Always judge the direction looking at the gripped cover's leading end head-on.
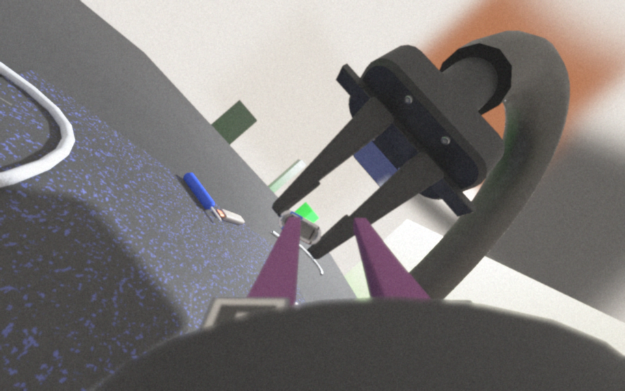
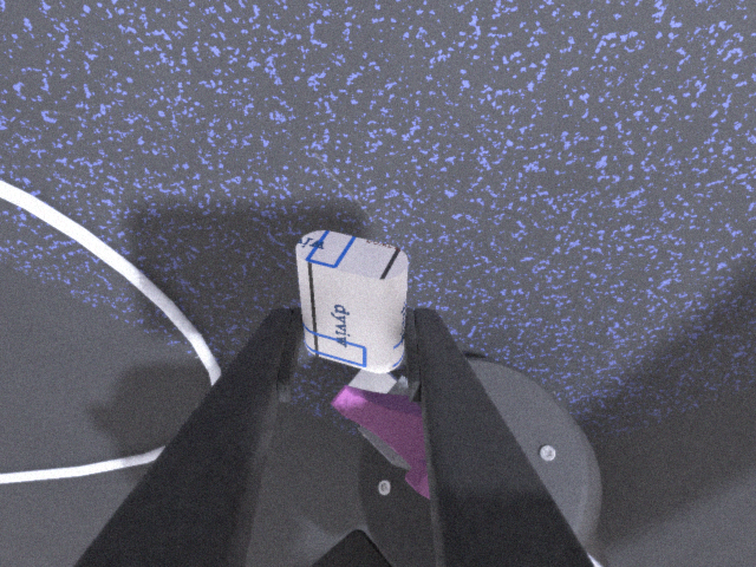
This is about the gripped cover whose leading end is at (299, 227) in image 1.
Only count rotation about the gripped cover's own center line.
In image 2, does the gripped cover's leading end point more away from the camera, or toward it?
Away
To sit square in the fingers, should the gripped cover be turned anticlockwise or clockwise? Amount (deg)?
Clockwise, 20.7°
